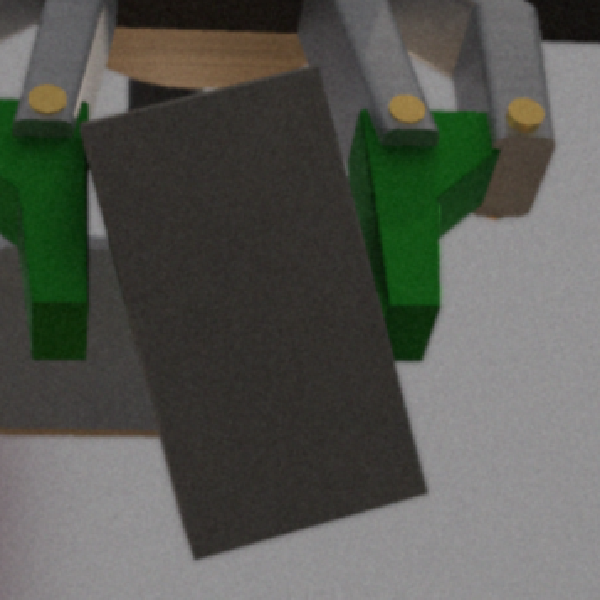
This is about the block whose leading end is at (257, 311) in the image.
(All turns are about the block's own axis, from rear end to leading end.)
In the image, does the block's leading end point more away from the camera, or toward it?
toward
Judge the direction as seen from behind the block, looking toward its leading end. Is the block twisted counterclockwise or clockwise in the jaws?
clockwise
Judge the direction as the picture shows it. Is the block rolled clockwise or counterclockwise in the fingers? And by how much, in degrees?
16° counterclockwise
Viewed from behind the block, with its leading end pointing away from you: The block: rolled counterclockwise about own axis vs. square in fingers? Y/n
no
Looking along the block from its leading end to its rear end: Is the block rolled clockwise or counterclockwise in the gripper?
counterclockwise
